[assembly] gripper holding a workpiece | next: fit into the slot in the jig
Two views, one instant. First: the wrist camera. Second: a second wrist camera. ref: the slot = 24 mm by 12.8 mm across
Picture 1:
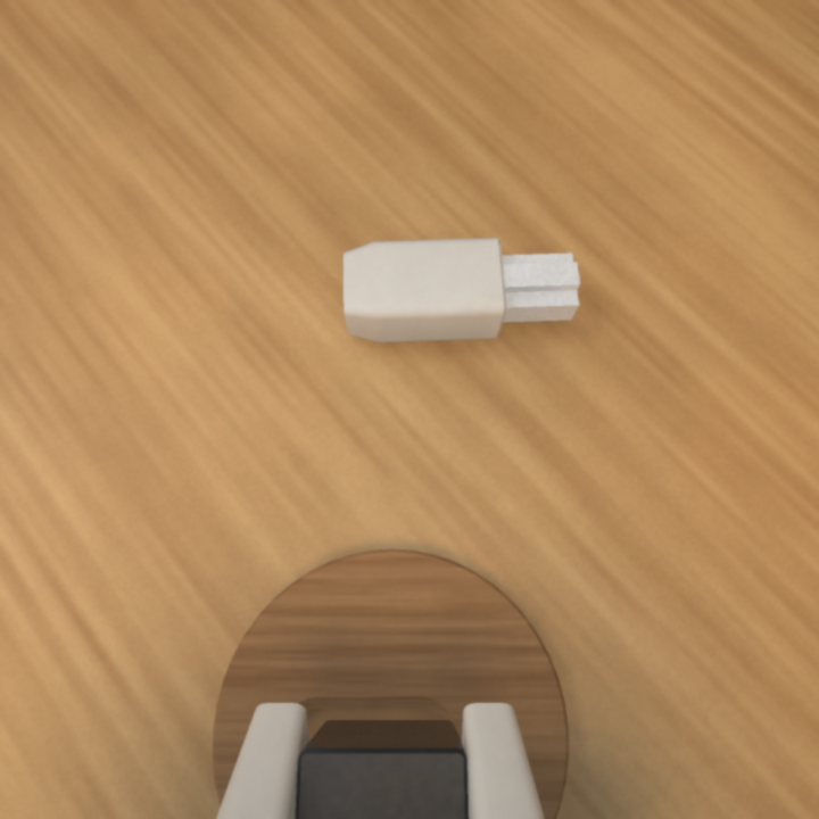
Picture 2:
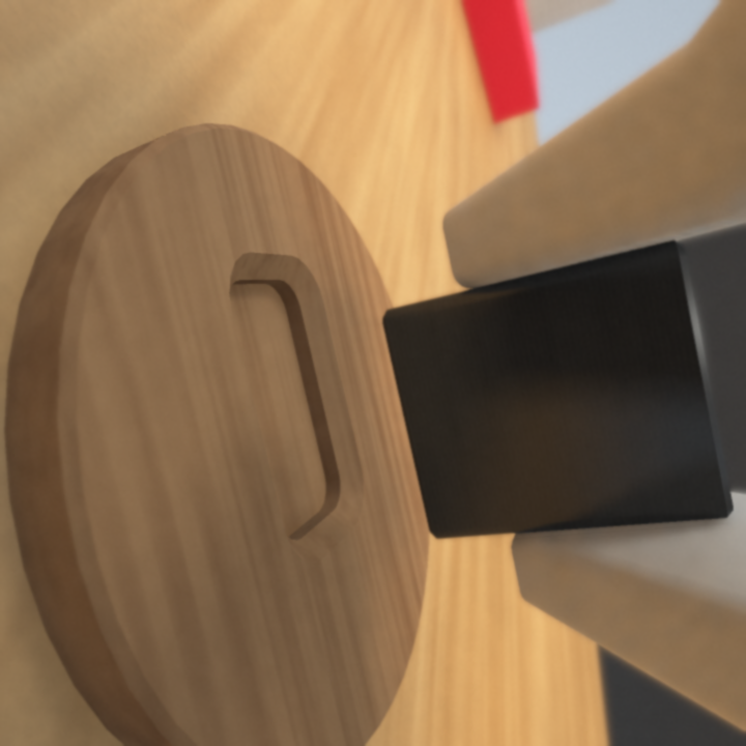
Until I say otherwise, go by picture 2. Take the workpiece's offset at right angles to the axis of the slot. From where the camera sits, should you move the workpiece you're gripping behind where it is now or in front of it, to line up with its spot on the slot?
In front
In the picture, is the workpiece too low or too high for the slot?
It's too low in the picture.
